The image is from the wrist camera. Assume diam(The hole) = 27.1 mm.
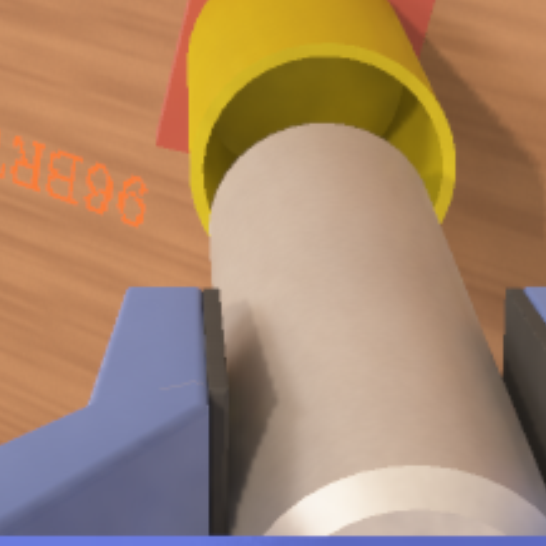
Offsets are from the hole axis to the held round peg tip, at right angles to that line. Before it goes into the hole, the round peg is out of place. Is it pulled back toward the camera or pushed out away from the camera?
Pushed out
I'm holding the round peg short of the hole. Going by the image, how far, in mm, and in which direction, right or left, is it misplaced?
1.6 mm, left
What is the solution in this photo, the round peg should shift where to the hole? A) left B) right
B
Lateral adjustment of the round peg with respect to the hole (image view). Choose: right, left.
Right
